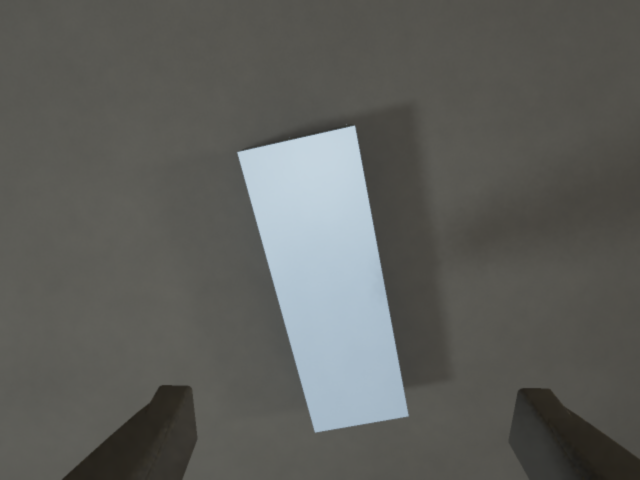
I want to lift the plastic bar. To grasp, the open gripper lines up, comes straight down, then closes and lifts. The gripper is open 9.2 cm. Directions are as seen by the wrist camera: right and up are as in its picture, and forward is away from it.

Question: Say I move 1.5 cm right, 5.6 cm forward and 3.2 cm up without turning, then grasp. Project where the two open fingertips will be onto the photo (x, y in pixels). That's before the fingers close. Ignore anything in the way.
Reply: (271, 283) and (486, 285)

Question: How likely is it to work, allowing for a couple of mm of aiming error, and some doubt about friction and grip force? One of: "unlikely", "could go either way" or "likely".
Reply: could go either way

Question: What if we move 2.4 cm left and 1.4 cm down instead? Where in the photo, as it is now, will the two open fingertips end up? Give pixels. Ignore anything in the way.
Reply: (113, 461) and (430, 464)

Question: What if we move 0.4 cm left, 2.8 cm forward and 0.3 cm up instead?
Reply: (209, 370) and (464, 372)
